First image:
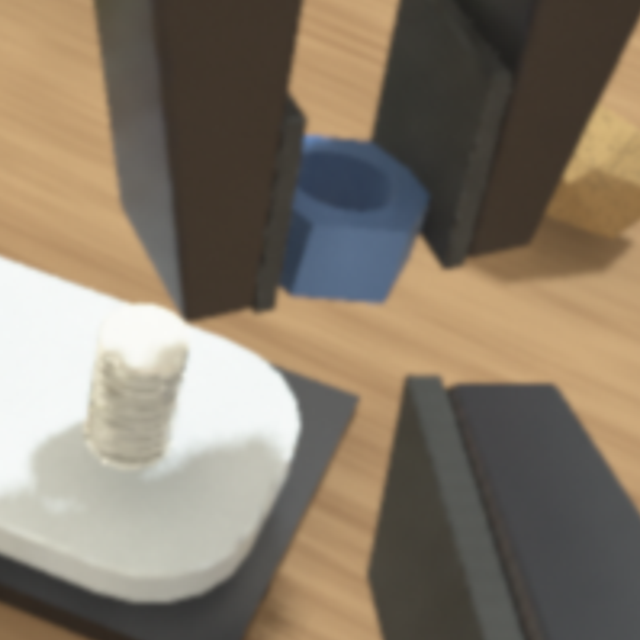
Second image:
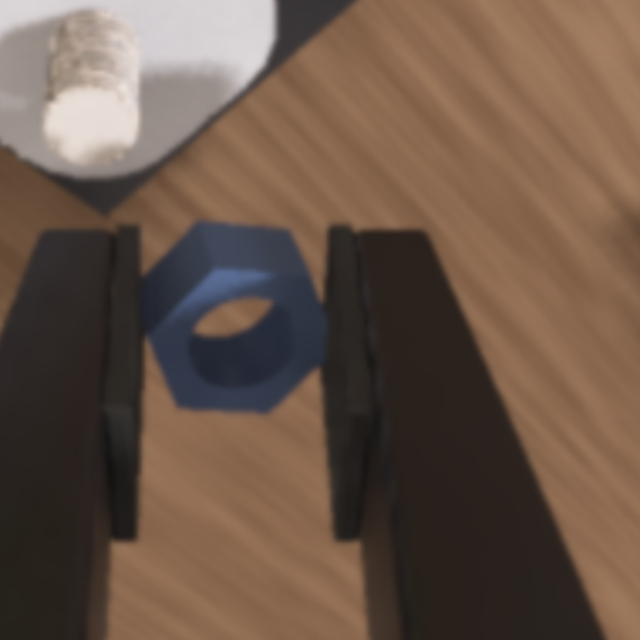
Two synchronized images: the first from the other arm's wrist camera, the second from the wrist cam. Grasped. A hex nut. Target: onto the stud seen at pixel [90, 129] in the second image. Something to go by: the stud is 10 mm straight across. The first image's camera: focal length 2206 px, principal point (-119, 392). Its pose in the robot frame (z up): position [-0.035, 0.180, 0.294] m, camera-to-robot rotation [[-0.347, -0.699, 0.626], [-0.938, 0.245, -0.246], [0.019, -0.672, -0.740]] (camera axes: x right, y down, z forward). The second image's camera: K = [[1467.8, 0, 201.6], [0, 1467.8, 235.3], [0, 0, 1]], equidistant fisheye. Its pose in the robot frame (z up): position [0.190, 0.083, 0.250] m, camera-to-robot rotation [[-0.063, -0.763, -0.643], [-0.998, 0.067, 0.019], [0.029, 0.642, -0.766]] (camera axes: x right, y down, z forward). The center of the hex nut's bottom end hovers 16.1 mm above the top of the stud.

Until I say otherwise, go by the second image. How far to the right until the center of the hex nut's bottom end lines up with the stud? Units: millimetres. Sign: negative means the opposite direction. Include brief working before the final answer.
Leading end at (224, 292), stud at (90, 129)
Gap along the axis ≈ 16.1 mm
Pushed straight on, it lands at (218, 190)
Its miss has a component of 127.4 px to the right
Scale that way ≈ 9.64 px/mm
Offset = 127.4 / 9.64 = 13.2 mm
Answer: -13.2
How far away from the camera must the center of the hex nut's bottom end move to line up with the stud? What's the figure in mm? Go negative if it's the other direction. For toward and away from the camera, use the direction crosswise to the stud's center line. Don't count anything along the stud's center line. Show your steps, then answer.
The second image: leading end at (224, 292), stud at (90, 129)
The first image: leading end at (318, 253), stud at (144, 335)
Let g be the gap along the axis, d the offset away from the second image's camera, and s the offset to the right in the second image
s ≈ 13.2 mm
In the second image it looks 15.1 mm out along the axis: 0.59 g + 0.81 d - 0.06 s = 15.1
In the first image it looks 10.4 mm out along the axis: 0.7 g - 0.64 d + 0.32 s = 10.4
Solving: g = 16.1 mm, d = 7.9 mm
Answer: -7.9
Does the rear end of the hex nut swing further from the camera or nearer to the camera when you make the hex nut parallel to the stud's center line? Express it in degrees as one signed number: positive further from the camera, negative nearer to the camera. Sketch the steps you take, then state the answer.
Leading end at (224, 292)
10 mm back along its center line: (246, 354)
If it were straight, that would be at (228, 365)
The difference has a component of 9.7 px nearer to the camera
At about 7.72 px/mm, that's 9.7 / 7.72 = 1.3 mm
Its rear end leans asin(1.3 / 10) = 7° that way, so its leading end points further from the camera
Answer: 7
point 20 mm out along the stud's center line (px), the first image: (166, 193)
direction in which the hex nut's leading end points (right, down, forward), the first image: [-0.14, 0.78, 0.61]
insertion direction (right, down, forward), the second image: [-0.03, -0.64, 0.77]
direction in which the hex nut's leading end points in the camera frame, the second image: [-0.20, -0.53, 0.82]
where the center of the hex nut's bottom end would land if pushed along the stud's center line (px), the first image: (292, 366)
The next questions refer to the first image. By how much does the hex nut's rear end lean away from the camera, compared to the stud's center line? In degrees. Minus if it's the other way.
11
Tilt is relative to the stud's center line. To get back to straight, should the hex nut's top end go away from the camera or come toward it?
Toward
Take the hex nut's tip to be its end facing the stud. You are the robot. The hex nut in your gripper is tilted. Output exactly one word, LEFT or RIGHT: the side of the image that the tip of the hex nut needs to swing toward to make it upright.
RIGHT
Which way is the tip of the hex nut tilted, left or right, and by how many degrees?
Left, 5 degrees
